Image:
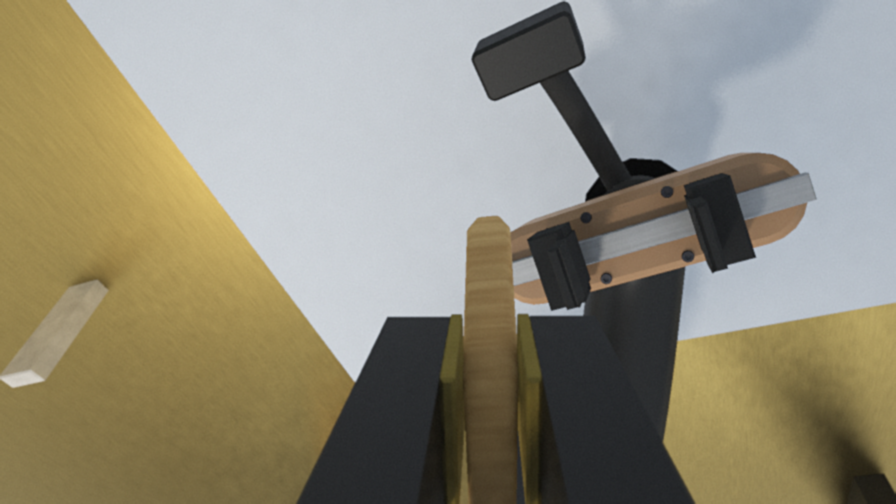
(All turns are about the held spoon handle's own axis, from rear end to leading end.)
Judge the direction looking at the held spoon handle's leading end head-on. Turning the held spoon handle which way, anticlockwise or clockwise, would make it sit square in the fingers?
anticlockwise

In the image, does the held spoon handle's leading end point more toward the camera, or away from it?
away

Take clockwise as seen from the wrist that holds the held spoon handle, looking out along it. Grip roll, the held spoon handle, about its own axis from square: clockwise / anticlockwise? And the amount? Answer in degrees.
5° anticlockwise

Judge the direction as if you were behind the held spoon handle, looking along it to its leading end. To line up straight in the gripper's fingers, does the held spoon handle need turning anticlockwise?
no
